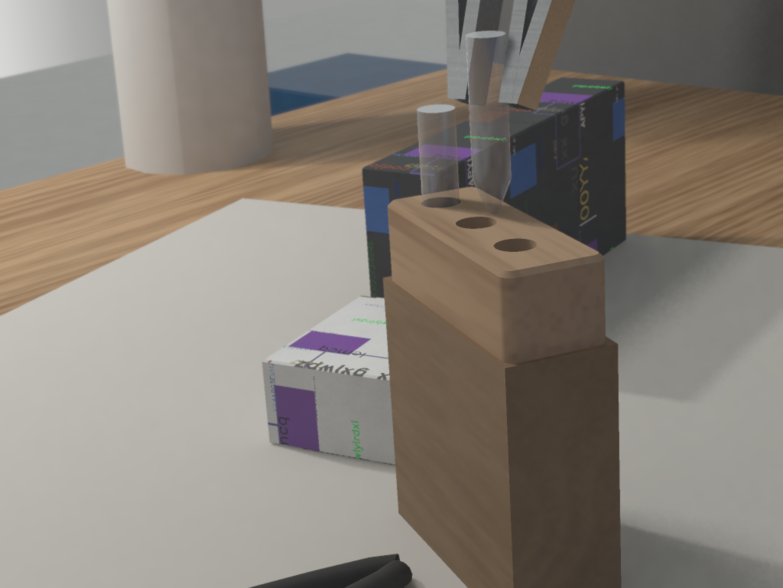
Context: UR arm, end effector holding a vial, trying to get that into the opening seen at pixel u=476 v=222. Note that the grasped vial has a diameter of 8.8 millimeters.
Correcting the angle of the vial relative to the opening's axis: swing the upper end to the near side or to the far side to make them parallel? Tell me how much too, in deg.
0°
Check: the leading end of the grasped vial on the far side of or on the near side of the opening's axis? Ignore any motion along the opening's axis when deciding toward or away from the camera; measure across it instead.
far side
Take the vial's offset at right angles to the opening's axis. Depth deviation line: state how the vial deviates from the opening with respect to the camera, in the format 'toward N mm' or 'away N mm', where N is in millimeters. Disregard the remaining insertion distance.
away 6.8 mm
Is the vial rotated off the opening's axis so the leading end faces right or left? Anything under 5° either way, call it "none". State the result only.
none
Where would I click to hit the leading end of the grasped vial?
(493, 212)
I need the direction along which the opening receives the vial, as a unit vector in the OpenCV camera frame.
[0.06, 0.94, 0.33]
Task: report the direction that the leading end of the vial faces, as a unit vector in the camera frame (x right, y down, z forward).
[0.06, 0.94, 0.33]
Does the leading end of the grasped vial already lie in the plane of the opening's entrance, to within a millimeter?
yes
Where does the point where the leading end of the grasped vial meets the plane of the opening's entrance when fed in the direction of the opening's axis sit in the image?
(493, 213)
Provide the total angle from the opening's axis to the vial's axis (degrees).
0°
